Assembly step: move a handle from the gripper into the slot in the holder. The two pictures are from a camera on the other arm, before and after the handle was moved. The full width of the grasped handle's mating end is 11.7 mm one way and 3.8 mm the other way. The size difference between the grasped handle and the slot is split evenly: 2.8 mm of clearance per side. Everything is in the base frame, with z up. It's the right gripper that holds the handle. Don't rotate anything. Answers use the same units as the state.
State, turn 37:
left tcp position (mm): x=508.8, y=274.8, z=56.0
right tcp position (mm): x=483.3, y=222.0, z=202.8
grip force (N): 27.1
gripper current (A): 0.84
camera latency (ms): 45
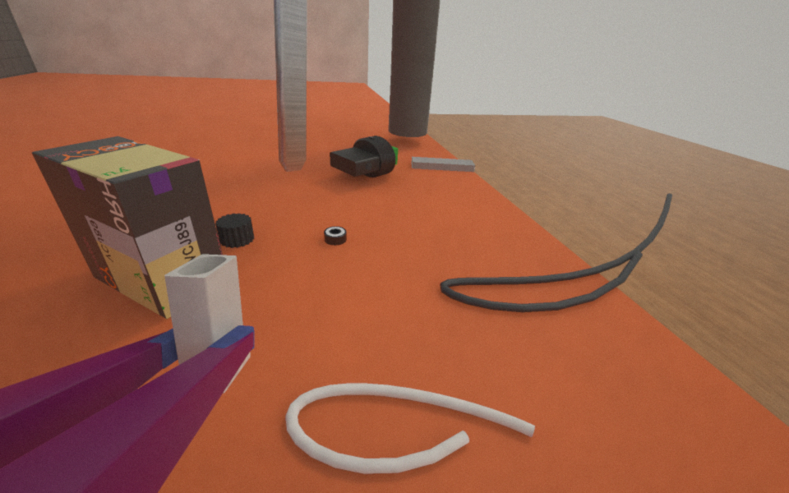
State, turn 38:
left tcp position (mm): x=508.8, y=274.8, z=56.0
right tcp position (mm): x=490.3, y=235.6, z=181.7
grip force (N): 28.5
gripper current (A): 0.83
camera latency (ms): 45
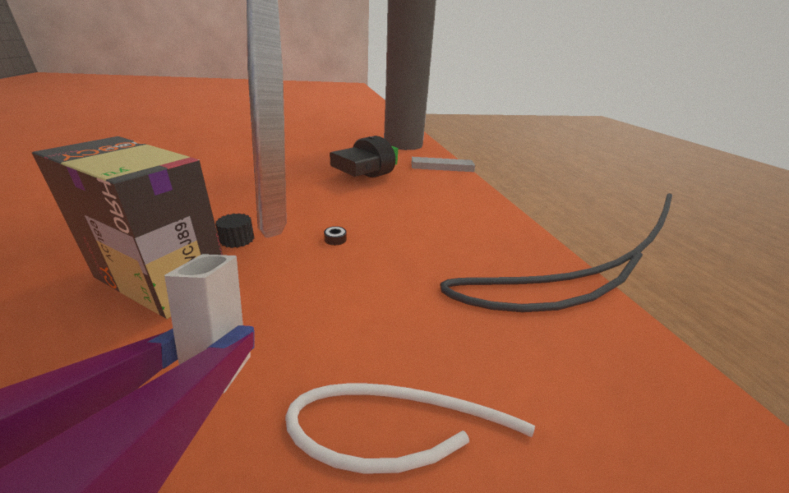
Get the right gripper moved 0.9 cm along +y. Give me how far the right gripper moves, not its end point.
x=0.0, y=9.0, z=0.0

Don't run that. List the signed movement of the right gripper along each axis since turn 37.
x=7.0, y=13.6, z=-21.1

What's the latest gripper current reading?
0.83 A

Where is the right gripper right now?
x=490.3, y=235.6, z=181.7
